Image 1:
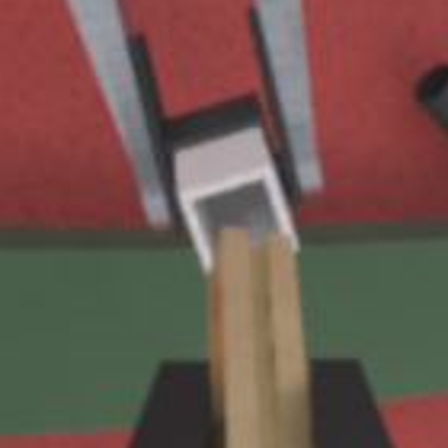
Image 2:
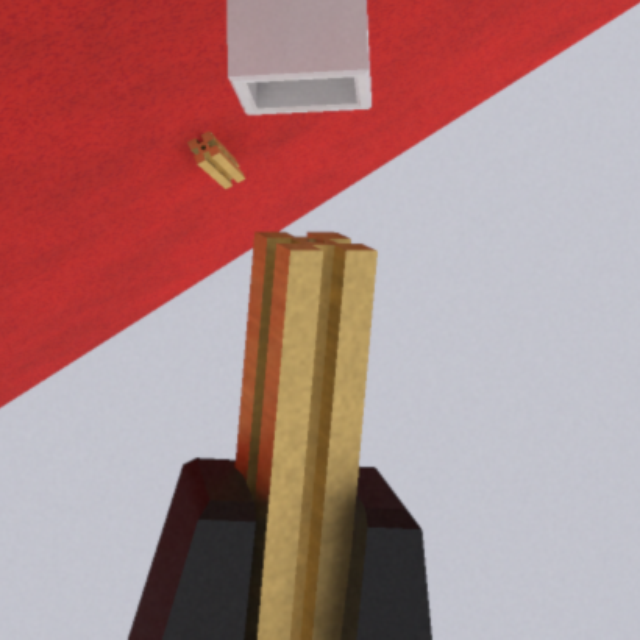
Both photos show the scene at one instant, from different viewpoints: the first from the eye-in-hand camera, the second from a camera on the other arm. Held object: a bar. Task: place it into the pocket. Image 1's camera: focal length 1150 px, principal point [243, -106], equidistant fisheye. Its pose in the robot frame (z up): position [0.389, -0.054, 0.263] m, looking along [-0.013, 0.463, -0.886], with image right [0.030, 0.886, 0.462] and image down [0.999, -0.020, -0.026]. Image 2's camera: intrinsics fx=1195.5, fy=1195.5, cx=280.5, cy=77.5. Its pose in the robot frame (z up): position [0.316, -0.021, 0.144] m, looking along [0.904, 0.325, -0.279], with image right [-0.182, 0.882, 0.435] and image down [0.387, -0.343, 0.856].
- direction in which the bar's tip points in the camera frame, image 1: [-0.03, -0.43, 0.90]
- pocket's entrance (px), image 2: [303, 95]
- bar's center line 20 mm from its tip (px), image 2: [299, 424]
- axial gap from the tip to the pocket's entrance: 17 mm
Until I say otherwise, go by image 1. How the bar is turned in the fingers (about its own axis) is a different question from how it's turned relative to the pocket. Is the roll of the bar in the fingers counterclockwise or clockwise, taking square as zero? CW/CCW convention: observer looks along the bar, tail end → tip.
clockwise
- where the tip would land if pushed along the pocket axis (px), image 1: [241, 214]
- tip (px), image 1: [249, 256]
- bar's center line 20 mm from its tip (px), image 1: [254, 362]
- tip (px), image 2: [314, 240]
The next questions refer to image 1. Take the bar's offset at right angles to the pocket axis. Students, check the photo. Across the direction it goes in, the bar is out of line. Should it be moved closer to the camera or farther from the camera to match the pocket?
Farther
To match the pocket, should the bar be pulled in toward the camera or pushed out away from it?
Pushed out
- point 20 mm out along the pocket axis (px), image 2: [309, 275]
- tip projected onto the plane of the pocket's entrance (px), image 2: [309, 92]
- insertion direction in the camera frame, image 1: [-0.07, -0.09, 0.99]
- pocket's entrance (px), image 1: [239, 223]
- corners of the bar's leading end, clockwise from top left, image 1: [221, 225], [292, 235], [276, 285], [207, 276]
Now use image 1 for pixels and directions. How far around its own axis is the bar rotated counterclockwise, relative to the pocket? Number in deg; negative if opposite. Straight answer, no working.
-28.6
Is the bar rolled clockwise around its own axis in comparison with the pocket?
yes
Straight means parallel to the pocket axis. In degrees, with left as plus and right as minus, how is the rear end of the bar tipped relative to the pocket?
+5.6°
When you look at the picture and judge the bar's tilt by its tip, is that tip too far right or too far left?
The tip is too far right.
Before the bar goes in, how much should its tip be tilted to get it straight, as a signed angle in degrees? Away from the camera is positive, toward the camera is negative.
+19.7°
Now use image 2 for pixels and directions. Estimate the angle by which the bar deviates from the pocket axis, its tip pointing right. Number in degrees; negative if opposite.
6.8
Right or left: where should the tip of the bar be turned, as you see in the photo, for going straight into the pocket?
left
